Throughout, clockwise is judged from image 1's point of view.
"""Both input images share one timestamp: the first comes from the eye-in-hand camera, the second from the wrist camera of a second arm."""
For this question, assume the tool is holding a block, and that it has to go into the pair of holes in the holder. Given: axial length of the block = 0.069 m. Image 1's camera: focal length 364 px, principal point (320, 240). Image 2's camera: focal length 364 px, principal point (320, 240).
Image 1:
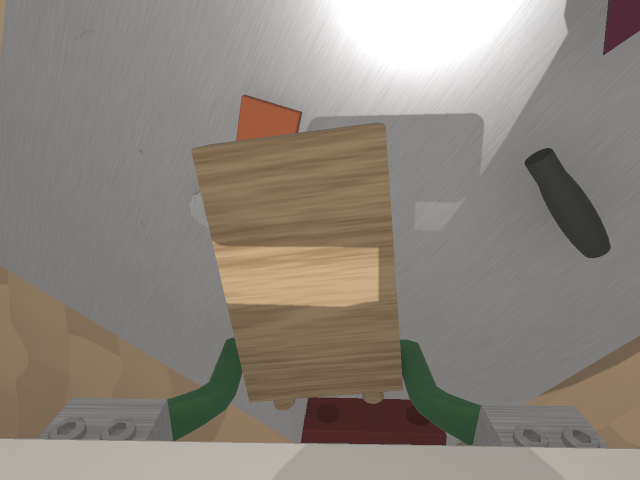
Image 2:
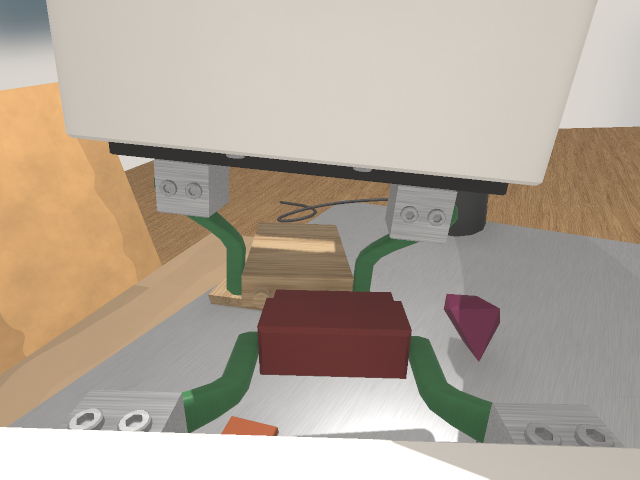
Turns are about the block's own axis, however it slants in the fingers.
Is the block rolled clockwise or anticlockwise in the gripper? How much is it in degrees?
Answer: 2 deg clockwise
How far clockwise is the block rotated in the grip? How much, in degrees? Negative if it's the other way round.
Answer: 2
